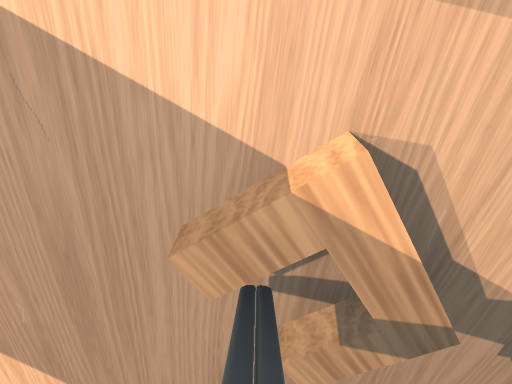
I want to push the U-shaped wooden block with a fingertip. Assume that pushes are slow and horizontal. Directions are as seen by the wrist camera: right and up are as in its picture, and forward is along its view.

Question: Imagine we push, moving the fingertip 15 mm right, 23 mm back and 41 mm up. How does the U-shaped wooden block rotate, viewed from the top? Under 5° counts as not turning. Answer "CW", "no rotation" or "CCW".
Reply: CW

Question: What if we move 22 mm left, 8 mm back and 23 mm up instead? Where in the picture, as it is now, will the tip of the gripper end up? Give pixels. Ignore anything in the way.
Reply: [199, 239]

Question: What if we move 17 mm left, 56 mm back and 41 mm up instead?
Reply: [173, 194]

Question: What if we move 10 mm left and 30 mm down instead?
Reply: [232, 364]
